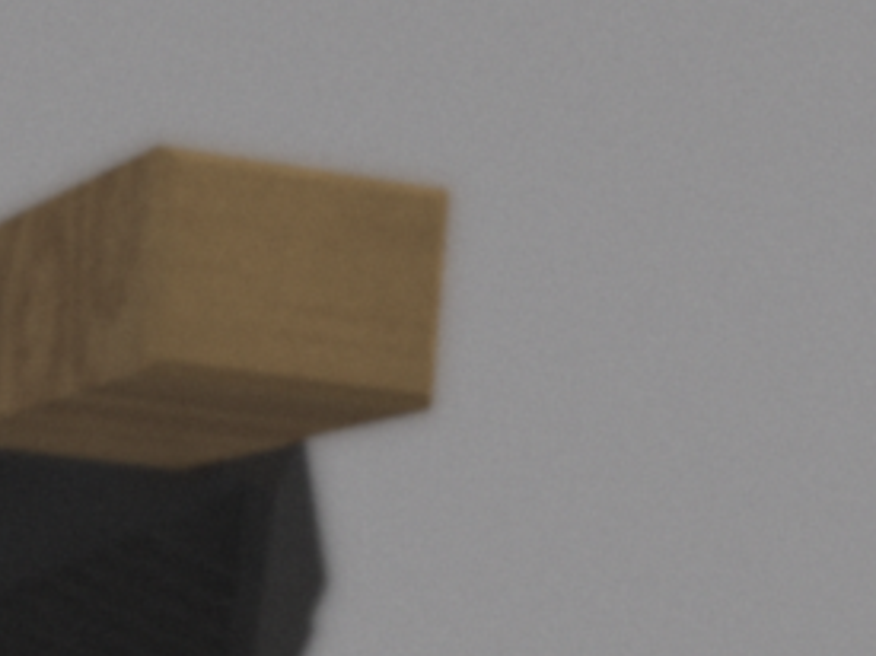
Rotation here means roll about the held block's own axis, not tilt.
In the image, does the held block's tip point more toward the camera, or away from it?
toward
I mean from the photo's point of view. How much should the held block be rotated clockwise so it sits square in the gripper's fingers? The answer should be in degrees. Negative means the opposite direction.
+19
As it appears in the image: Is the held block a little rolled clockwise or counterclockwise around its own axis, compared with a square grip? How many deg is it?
counterclockwise, 19 degrees
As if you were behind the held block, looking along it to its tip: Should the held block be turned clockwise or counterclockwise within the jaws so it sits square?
counterclockwise
